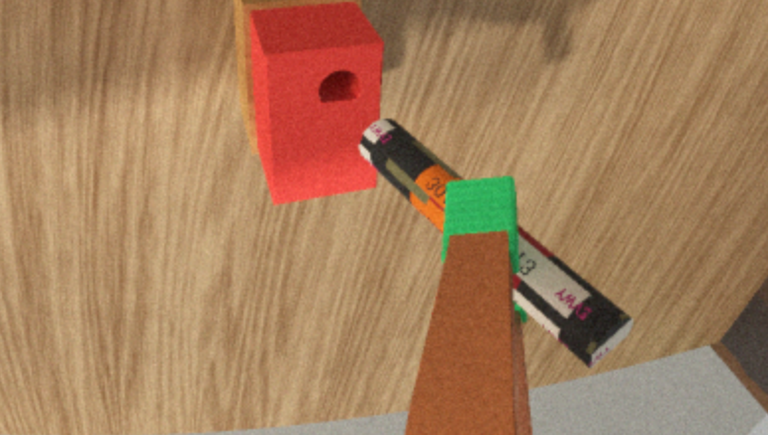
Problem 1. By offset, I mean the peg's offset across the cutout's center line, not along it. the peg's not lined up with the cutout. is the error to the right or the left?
to the right

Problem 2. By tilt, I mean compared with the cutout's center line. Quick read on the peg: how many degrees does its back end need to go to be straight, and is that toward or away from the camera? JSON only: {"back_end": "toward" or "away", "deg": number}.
{"back_end": "toward", "deg": 5}

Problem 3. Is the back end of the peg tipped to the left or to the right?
right

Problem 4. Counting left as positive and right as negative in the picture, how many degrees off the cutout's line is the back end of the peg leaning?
-13°

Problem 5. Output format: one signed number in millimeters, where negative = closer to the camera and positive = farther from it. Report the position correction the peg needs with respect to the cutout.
-1.4

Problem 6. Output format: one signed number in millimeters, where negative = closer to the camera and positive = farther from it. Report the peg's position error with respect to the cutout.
1.4

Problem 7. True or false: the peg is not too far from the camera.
False

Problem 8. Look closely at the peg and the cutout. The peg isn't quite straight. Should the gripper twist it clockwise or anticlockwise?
clockwise

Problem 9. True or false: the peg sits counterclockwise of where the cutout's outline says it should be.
True.
